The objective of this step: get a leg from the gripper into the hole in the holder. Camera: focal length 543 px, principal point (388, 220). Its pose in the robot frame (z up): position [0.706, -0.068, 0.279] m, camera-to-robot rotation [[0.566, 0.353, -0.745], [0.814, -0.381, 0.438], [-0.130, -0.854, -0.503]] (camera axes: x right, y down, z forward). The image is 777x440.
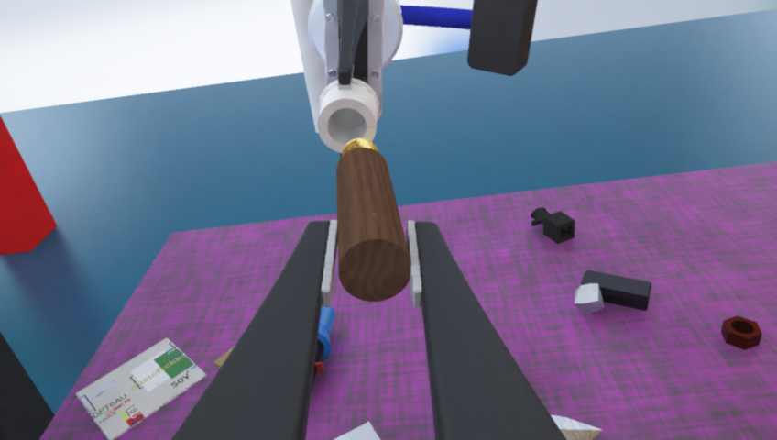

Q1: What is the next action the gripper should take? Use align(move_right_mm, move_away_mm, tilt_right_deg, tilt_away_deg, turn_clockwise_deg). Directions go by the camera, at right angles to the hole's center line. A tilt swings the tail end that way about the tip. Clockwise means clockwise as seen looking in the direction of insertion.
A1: align(-6.6, -8.8, -4, 5, 0)
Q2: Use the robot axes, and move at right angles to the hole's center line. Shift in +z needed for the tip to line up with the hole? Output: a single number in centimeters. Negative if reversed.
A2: 1.01
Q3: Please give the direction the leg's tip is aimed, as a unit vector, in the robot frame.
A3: [-0.87, 0.49, -0.05]
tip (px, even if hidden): (360, 155)
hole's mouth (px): (346, 126)
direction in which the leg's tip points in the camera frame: [-0.09, -0.45, 0.89]
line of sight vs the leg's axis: 20°
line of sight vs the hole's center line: 22°
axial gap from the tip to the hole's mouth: 0.82 cm
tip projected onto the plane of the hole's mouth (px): (360, 147)
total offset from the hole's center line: 1.10 cm
